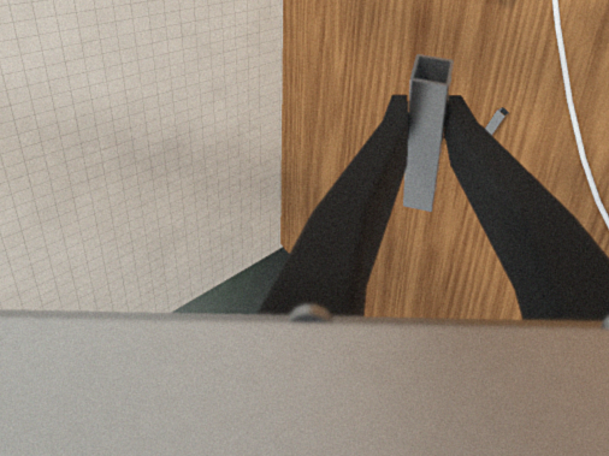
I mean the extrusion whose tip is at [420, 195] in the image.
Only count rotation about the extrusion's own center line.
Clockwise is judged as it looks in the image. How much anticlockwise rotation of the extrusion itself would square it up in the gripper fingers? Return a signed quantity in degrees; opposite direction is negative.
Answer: 11
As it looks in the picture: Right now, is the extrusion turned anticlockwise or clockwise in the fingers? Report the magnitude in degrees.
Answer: clockwise, 11°
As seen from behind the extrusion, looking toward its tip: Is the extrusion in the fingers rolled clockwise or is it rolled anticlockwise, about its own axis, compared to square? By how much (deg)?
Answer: clockwise, 11°
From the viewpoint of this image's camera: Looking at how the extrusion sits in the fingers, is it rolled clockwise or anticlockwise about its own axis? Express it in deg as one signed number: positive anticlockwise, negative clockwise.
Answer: -11
